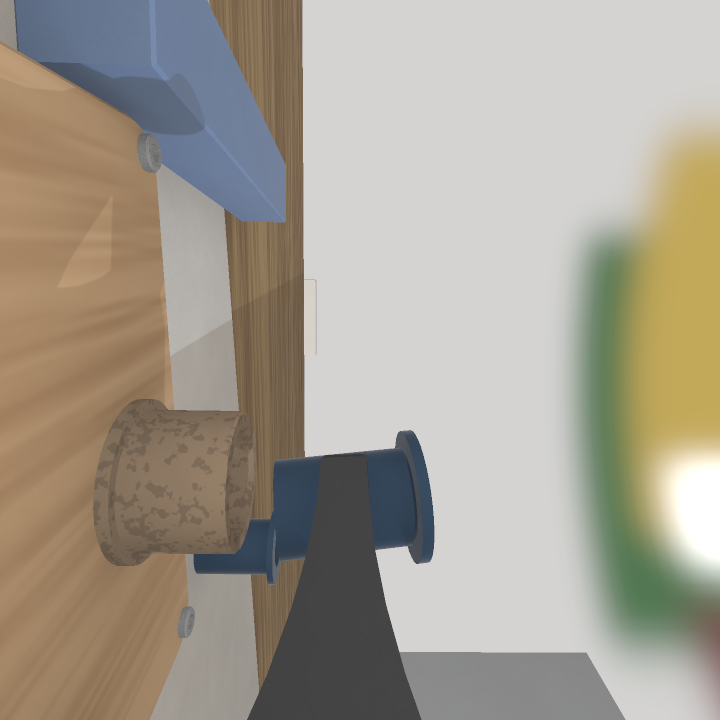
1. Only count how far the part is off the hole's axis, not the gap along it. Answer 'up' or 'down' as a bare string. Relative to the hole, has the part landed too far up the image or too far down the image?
down

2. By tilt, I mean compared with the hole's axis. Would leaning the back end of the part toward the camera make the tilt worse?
No

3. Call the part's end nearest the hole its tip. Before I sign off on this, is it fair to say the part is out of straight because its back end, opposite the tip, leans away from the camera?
Yes

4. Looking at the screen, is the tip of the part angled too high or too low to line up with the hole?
Too low

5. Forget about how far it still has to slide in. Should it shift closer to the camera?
Yes
